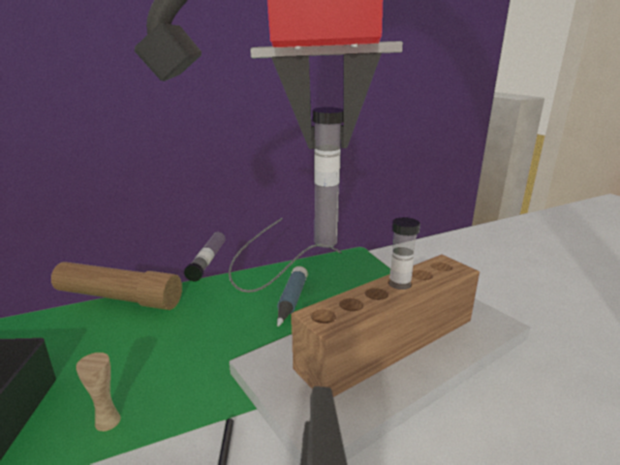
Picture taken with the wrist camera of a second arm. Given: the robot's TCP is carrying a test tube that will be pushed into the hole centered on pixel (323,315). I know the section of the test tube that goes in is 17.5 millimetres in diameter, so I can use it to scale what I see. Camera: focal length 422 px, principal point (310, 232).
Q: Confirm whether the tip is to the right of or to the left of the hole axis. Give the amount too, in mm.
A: Right, 0.4 mm

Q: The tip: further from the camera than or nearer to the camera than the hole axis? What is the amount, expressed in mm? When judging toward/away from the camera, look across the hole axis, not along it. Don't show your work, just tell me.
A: Further, 35.5 mm

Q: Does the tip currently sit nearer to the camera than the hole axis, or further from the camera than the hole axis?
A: Further

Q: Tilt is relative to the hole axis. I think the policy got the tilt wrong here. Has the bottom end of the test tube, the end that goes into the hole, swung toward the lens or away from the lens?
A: away

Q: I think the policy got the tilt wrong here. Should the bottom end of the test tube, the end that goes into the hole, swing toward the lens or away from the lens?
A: toward
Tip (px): (325, 242)
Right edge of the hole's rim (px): (336, 315)
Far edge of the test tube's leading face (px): (325, 238)
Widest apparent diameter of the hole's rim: 25 px
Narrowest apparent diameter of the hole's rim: 15 px
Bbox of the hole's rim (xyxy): [310, 308, 336, 323]
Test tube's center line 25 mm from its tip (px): (326, 213)
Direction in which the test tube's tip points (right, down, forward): [0.00, 0.89, 0.45]
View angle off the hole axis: 55°
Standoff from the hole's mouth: 43.9 mm
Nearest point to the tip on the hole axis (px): (324, 263)
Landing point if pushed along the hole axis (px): (324, 290)
